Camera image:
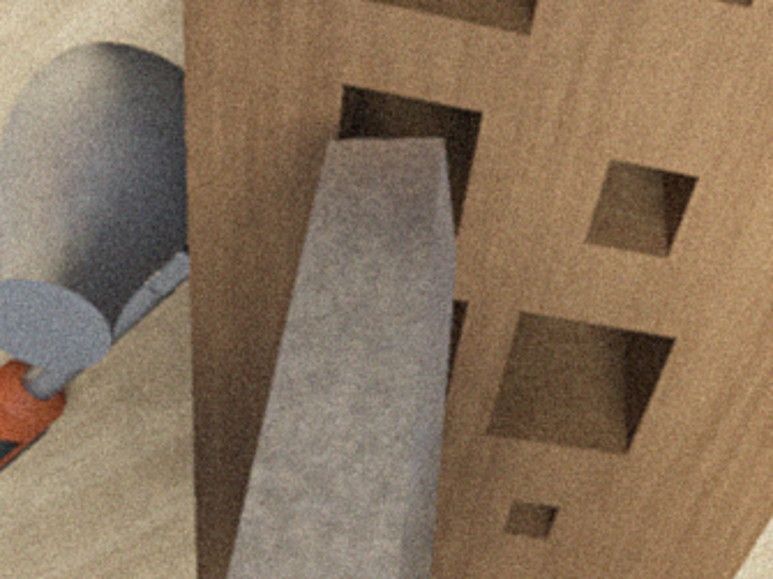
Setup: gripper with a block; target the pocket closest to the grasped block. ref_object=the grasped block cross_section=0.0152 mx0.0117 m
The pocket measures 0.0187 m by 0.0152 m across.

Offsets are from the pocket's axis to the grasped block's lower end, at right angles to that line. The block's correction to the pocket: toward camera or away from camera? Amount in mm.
Away from camera, 2 mm.

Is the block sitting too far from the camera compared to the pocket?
No

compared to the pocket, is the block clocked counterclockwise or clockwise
counterclockwise

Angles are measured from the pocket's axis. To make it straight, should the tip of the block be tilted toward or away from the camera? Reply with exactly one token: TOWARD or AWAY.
TOWARD

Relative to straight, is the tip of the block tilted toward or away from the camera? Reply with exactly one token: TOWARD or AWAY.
AWAY

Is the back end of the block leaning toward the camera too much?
Yes
